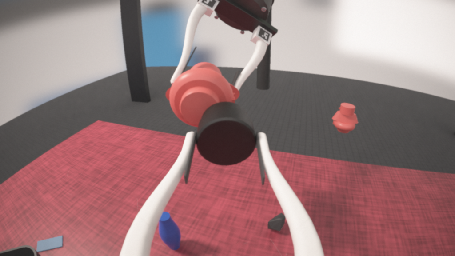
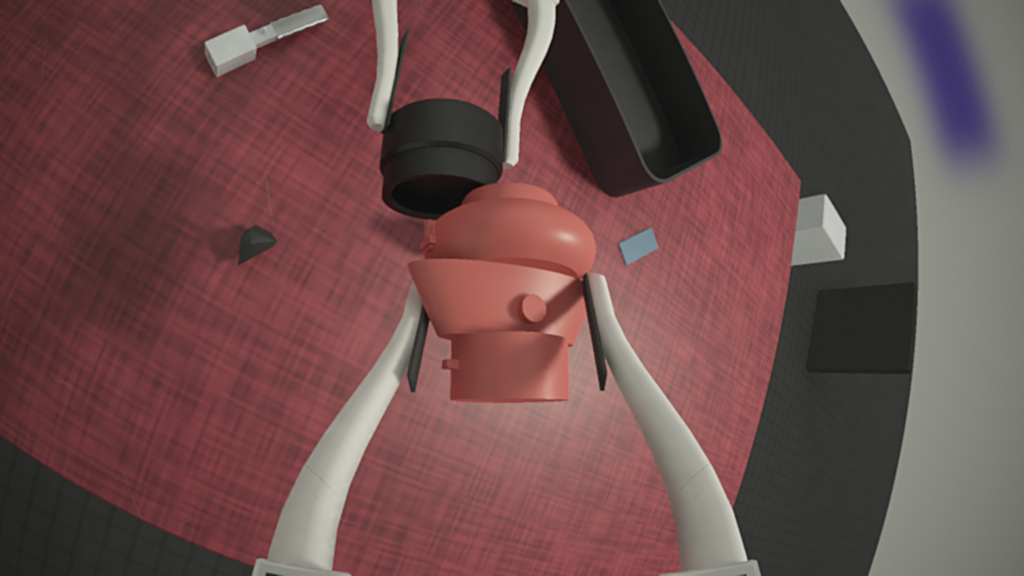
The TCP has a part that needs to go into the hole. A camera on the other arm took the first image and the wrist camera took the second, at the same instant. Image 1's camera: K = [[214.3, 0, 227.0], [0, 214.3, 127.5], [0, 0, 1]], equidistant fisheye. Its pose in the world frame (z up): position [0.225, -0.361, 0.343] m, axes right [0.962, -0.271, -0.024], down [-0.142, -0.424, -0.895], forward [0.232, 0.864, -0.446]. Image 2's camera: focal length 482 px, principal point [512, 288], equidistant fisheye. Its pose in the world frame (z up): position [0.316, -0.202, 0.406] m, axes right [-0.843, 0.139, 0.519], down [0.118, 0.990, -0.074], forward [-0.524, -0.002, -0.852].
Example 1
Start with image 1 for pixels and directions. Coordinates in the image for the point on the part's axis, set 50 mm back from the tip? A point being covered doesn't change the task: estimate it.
[204, 80]
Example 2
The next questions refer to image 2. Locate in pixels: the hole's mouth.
[439, 199]
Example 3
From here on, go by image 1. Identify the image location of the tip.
[199, 109]
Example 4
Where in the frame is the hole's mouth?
[225, 123]
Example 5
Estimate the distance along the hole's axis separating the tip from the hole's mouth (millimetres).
1.7 mm
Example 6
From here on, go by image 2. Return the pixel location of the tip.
[509, 203]
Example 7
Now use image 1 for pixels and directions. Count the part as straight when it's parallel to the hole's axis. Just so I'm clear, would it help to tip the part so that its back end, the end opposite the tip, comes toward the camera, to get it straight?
No
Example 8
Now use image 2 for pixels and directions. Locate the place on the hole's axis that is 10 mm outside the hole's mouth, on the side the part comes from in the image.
[437, 232]
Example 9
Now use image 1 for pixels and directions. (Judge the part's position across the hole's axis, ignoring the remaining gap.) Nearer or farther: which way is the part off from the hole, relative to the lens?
Nearer
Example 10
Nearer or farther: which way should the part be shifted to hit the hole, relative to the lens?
Farther
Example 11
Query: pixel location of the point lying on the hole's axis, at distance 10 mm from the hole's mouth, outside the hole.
[224, 116]
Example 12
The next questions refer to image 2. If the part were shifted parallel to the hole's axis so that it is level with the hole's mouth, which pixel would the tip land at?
[509, 198]
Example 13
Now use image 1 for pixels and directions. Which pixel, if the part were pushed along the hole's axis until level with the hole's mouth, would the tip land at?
[199, 110]
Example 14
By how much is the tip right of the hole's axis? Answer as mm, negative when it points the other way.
-18.1
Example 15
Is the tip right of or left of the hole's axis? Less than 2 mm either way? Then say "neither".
left
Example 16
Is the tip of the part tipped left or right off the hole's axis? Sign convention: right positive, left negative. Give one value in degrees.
-1
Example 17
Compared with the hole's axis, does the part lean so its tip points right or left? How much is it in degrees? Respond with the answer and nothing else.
left, 1°
